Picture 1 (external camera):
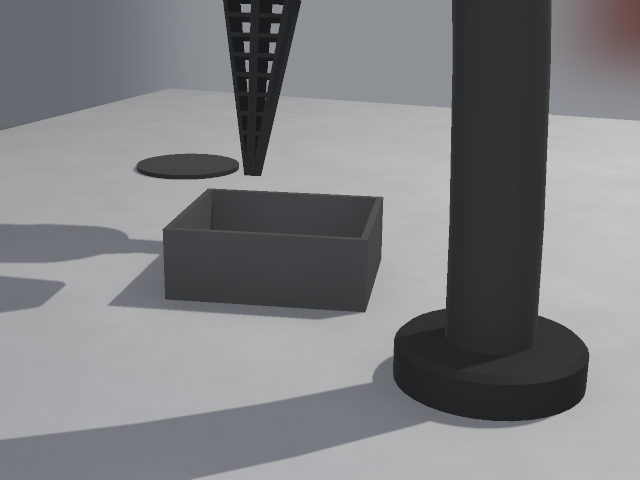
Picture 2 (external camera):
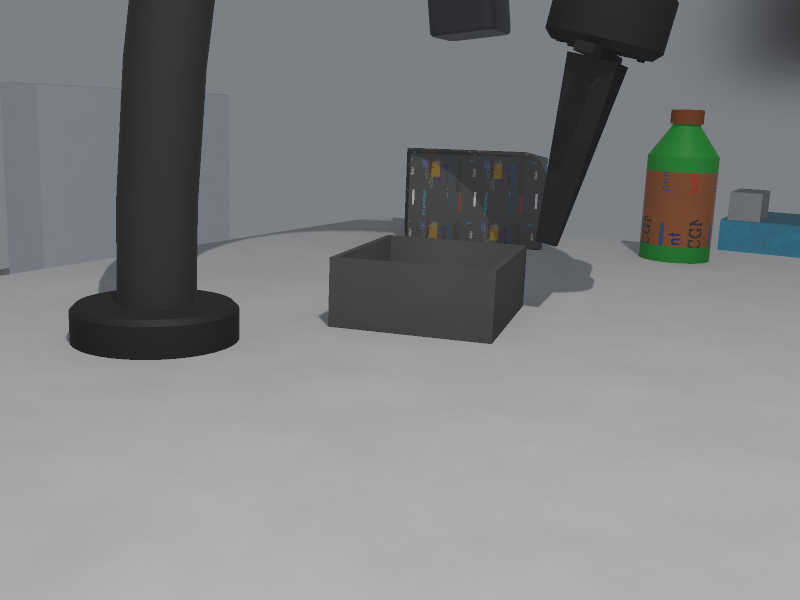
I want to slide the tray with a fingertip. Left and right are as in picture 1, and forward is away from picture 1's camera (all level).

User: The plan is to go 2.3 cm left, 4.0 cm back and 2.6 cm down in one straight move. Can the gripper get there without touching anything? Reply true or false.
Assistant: false
